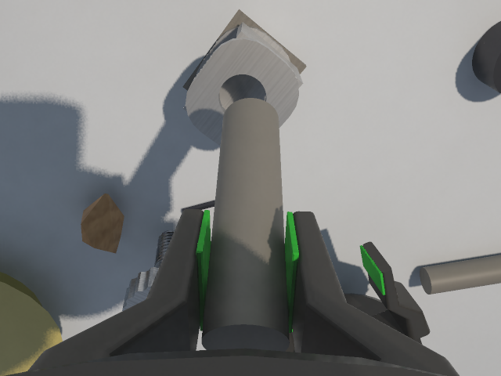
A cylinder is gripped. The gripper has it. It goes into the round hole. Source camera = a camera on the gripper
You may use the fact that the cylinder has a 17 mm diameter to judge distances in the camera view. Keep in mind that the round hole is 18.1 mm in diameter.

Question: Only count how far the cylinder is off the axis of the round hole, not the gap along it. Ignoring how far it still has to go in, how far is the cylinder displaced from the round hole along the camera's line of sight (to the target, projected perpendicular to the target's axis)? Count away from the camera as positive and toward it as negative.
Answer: -3.3 mm
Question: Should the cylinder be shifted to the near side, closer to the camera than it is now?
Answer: No
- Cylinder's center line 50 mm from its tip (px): (247, 261)
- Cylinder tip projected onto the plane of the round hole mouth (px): (251, 90)
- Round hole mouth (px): (242, 98)
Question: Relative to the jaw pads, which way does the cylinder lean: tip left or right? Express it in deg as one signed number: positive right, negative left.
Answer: 0
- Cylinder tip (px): (250, 121)
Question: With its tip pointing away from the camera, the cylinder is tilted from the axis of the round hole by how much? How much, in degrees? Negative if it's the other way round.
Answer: -18
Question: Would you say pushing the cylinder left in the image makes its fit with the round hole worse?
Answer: No
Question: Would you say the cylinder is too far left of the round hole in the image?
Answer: No
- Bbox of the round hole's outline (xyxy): [218, 74, 266, 121]
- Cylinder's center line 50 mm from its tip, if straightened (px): (249, 207)
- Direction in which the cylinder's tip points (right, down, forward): [0.02, -0.73, 0.68]
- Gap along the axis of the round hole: 3.36 cm
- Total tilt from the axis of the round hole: 18°
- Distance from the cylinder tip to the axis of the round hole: 0.46 cm
